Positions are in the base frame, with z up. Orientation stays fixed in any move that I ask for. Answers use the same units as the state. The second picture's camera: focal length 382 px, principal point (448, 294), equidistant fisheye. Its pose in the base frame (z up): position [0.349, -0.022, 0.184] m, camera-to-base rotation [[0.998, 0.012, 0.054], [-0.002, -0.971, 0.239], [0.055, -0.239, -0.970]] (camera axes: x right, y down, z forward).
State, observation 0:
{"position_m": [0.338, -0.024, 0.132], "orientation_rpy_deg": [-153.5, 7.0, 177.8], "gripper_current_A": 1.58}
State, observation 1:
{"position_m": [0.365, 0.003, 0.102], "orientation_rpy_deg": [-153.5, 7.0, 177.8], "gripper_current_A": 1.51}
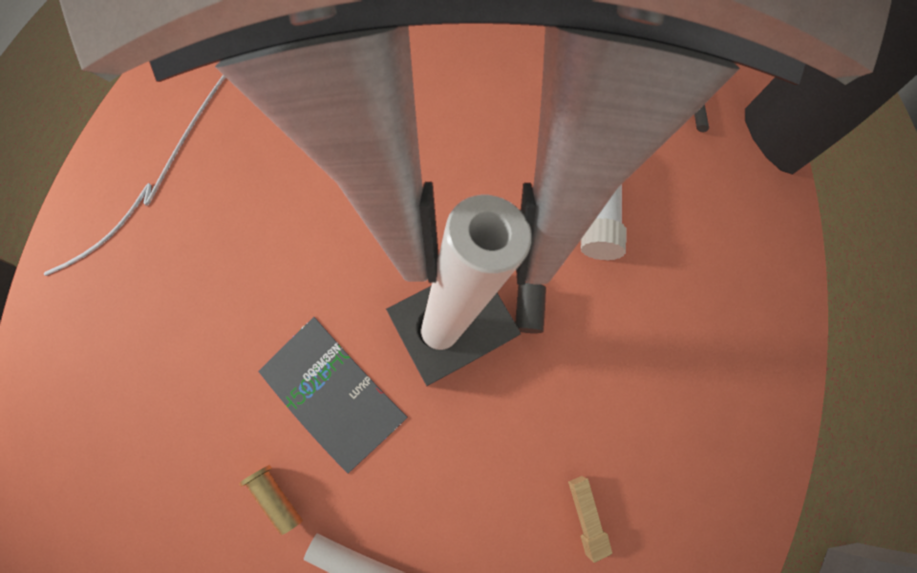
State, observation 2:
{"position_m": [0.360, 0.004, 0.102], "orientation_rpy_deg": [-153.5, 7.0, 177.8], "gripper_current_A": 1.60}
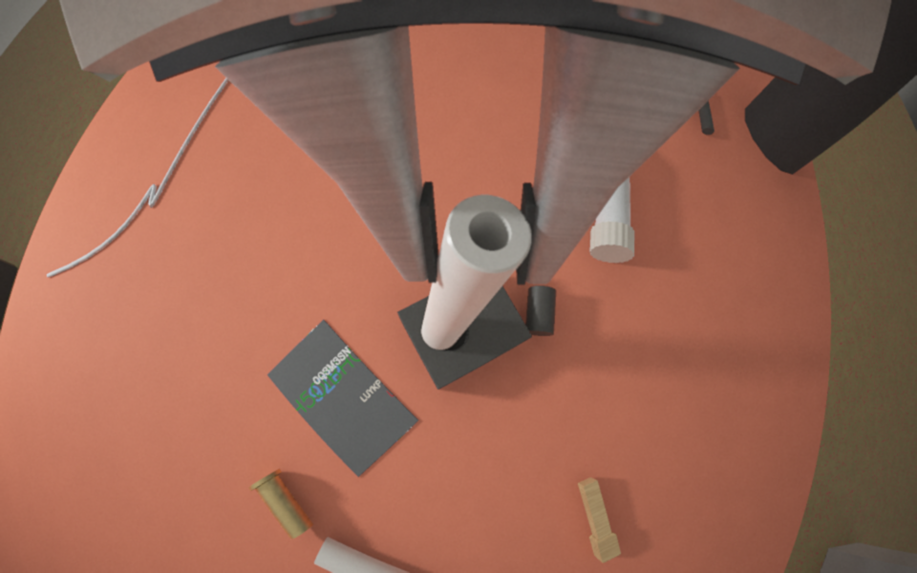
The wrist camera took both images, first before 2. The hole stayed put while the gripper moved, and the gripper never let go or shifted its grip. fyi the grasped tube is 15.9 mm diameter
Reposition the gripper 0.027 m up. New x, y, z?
[0.360, 0.004, 0.129]
